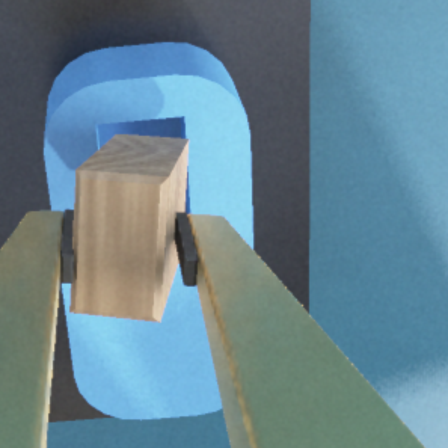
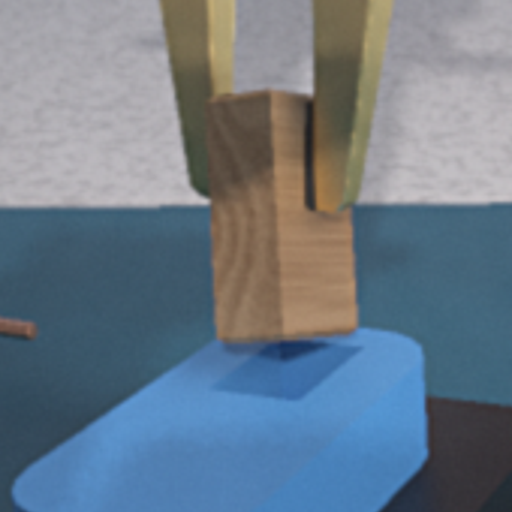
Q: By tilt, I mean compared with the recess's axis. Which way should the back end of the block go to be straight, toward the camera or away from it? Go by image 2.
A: Toward the camera, by 20°.

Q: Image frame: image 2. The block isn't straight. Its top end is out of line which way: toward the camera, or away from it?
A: away

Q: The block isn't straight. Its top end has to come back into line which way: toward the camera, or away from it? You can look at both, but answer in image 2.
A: toward
